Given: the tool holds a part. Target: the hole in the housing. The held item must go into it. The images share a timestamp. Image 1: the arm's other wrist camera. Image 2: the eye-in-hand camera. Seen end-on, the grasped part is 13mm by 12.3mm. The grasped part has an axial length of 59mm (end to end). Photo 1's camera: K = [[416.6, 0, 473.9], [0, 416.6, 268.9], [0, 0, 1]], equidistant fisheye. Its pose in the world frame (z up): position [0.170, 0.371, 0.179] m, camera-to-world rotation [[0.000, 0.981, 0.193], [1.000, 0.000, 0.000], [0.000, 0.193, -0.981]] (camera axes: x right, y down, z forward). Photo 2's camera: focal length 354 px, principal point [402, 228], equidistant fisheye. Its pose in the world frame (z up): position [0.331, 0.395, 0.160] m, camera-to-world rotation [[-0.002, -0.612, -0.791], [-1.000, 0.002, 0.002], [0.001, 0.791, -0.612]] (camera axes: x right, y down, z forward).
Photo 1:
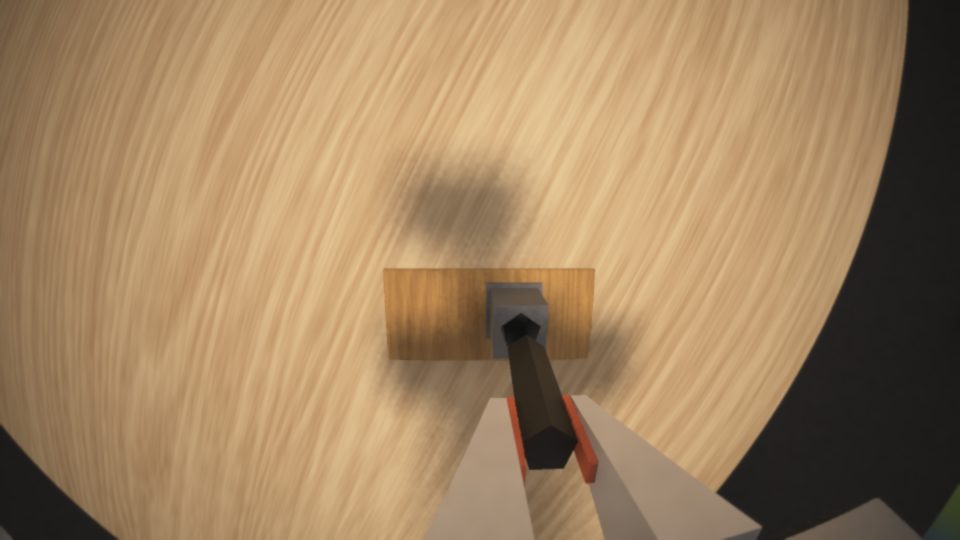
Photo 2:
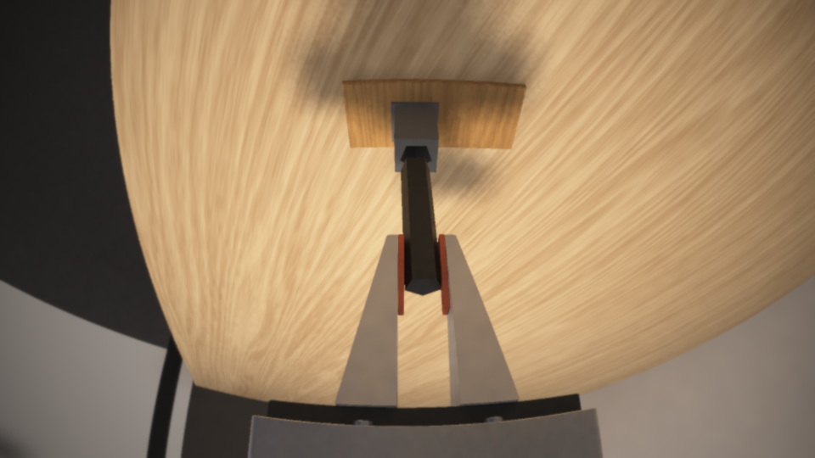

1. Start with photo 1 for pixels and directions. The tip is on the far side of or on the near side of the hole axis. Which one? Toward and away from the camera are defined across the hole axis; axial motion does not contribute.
far side
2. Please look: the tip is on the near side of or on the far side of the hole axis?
far side
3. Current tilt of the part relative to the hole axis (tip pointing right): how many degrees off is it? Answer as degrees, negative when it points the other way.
1
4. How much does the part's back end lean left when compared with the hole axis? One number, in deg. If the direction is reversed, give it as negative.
1
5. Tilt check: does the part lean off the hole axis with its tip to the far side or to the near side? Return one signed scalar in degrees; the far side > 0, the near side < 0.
1
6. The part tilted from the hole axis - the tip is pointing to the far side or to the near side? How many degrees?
1° to the far side
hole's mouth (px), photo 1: [520, 332]
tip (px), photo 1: [525, 352]
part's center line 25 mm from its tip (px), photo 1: [533, 384]
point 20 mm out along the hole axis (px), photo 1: [526, 353]
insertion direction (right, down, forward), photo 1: [0.00, -0.19, 0.98]
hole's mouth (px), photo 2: [416, 156]
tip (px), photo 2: [415, 167]
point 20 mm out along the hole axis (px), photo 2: [417, 186]
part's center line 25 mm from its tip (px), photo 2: [418, 210]
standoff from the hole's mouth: 11.2 mm
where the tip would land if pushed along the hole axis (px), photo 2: [414, 151]
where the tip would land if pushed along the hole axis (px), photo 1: [522, 341]
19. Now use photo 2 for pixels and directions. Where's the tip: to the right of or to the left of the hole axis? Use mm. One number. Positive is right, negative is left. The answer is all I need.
-0.6
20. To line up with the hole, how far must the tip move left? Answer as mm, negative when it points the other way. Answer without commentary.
-0.6
